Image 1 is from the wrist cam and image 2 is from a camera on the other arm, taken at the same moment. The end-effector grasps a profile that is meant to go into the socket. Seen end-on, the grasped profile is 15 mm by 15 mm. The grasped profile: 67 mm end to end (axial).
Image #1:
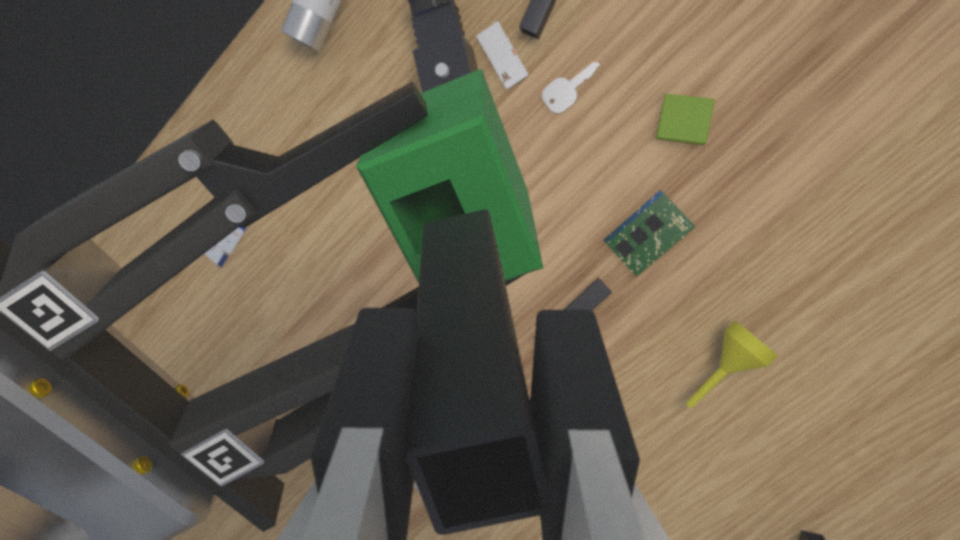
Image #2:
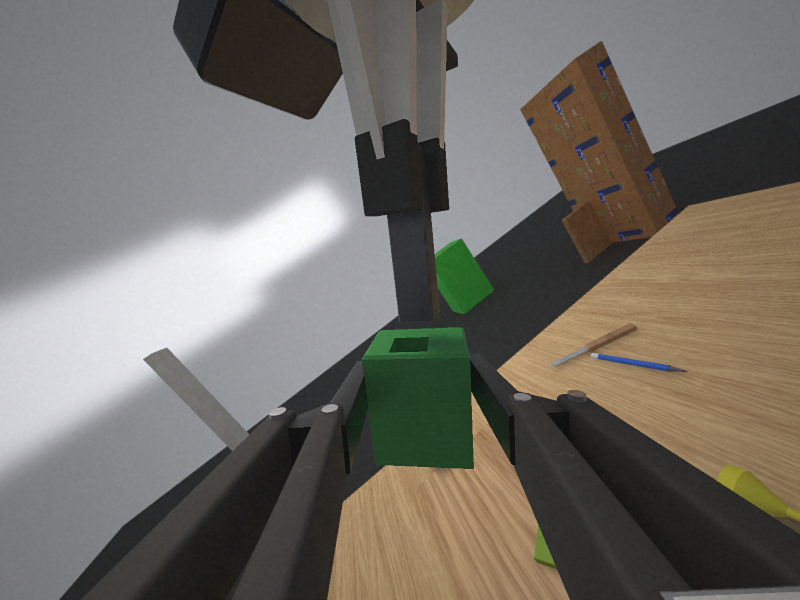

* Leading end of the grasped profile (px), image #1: (463, 246)
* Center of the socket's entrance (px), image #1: (432, 218)
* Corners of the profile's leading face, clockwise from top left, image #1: (421, 223), (488, 208), (502, 267), (438, 281)
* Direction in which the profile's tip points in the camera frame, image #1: [-0.06, -0.46, 0.88]
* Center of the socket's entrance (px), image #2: (409, 344)
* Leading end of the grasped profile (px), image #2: (420, 316)
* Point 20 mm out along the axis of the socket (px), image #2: (405, 298)
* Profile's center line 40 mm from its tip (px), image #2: (410, 221)
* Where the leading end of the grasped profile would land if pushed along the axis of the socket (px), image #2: (421, 338)
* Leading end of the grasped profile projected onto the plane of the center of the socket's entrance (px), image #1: (463, 226)

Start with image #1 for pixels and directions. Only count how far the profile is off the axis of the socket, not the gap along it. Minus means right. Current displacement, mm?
-7.6 mm

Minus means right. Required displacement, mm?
7.6 mm

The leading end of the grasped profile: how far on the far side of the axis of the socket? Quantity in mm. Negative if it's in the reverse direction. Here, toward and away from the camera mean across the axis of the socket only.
1.2

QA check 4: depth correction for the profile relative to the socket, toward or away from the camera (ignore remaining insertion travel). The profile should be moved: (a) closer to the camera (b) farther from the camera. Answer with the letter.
a

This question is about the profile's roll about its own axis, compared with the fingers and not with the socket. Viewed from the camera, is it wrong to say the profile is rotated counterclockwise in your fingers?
No

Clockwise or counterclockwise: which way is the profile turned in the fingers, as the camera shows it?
counterclockwise

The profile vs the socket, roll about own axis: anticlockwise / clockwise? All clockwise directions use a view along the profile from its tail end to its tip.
Clockwise

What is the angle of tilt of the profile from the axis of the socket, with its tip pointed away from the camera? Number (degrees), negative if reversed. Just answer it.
4

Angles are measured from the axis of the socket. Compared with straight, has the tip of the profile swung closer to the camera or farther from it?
farther

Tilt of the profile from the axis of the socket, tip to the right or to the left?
Left

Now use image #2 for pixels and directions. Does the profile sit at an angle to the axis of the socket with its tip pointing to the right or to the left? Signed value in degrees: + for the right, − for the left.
1
